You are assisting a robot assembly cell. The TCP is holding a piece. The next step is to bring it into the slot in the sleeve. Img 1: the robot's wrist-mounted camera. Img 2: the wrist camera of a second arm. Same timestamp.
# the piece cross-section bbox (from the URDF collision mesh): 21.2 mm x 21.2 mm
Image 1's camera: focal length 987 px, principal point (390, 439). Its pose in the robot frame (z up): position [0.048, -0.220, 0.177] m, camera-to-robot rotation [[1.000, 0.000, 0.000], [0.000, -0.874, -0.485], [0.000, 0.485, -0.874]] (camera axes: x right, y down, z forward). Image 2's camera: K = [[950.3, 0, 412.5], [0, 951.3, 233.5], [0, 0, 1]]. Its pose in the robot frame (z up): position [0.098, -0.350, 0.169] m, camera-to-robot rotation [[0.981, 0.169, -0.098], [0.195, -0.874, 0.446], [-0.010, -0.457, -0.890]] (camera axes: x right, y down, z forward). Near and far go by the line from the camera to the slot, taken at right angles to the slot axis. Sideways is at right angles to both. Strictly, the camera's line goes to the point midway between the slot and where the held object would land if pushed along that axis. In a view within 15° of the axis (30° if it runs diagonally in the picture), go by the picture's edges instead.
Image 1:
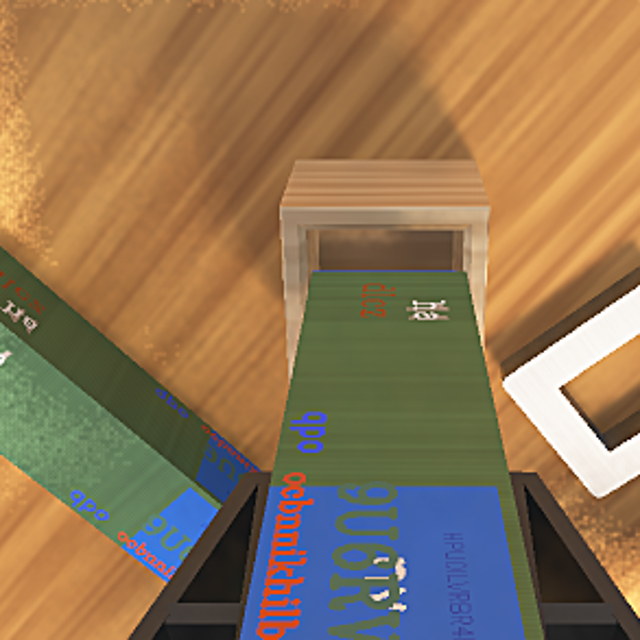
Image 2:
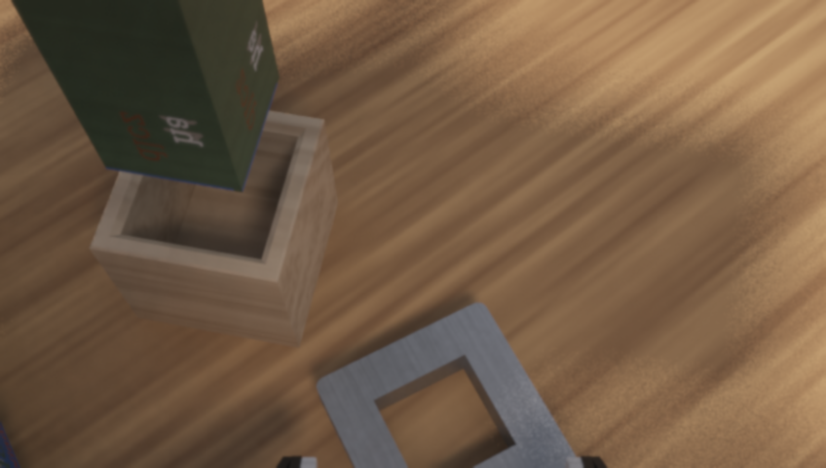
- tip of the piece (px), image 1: (389, 340)
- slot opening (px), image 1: (385, 306)
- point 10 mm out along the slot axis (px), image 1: (384, 330)
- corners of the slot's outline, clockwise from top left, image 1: (305, 231), (464, 231), (459, 375), (311, 375)
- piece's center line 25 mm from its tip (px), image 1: (389, 422)
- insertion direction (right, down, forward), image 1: [0.00, -0.49, 0.87]
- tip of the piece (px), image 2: (195, 123)
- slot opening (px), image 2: (210, 180)
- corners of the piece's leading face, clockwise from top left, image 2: (151, 58), (279, 78), (243, 193), (106, 170)
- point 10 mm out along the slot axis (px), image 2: (197, 148)
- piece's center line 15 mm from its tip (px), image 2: (173, 63)
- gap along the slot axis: 16.0 mm
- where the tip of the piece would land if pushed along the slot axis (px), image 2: (215, 176)
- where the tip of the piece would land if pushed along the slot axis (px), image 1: (389, 300)
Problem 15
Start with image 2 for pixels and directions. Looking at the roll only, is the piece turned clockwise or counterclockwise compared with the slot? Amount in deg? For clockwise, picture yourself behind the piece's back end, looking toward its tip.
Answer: 0 degrees
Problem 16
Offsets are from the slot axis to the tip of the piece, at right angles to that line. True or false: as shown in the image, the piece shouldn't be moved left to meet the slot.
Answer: False
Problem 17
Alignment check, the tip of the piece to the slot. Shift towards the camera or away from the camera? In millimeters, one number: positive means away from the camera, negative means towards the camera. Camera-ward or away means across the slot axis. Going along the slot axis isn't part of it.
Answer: -0.4
